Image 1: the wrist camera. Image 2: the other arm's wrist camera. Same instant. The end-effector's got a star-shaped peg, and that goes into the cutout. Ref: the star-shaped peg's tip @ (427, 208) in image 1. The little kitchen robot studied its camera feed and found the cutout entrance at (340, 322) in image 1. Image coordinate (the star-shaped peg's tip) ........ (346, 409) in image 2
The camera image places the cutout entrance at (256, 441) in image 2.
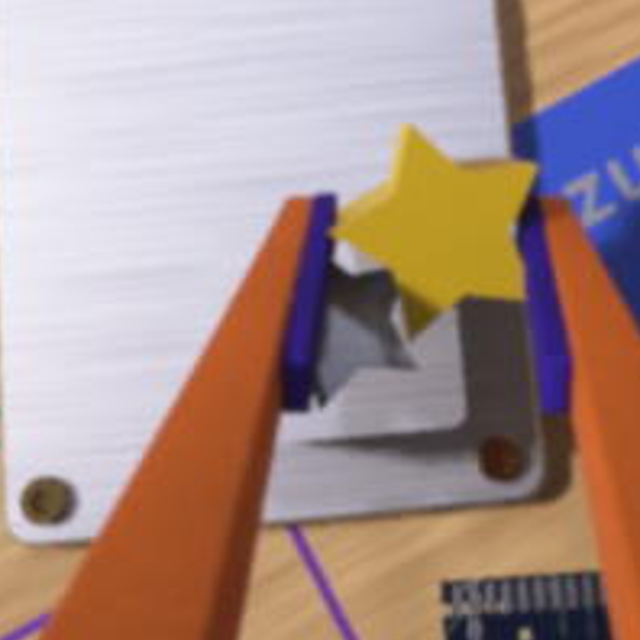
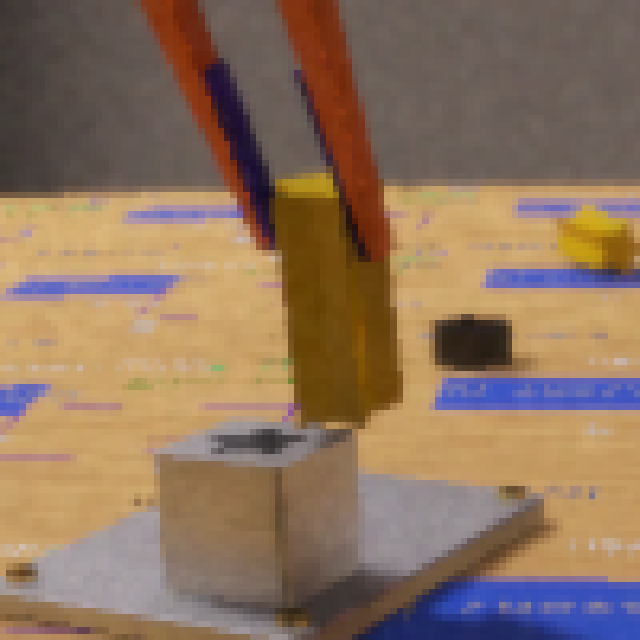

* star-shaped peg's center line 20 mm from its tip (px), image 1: (435, 219)
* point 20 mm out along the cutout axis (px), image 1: (329, 313)
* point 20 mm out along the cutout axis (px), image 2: (250, 322)
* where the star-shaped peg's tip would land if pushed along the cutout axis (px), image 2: (347, 431)
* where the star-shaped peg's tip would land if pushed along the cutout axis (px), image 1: (427, 212)
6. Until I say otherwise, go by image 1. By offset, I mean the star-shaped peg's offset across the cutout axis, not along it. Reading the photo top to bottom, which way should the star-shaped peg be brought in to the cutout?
Toward the bottom
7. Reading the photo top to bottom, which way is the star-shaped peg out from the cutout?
Toward the top
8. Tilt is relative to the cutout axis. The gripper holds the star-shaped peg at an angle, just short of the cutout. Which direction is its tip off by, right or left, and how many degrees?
Left, 2.1 degrees
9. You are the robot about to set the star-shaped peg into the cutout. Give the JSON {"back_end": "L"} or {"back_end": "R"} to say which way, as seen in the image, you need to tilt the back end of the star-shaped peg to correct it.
{"back_end": "L"}
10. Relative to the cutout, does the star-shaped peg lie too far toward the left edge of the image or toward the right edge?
It lies too far toward the right edge.
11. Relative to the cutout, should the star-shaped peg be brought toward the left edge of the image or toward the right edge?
It should be brought toward the left edge.
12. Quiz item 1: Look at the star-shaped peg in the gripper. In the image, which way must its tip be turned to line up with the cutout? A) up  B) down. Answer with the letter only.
B
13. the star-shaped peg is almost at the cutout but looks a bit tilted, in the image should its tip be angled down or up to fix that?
its tip should be angled down.
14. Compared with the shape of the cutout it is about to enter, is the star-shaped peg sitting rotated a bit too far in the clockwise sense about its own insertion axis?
Yes
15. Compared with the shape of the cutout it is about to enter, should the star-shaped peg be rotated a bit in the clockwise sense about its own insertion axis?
No
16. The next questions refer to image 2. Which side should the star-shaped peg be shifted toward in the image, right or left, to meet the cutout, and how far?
Left, 15.0 mm
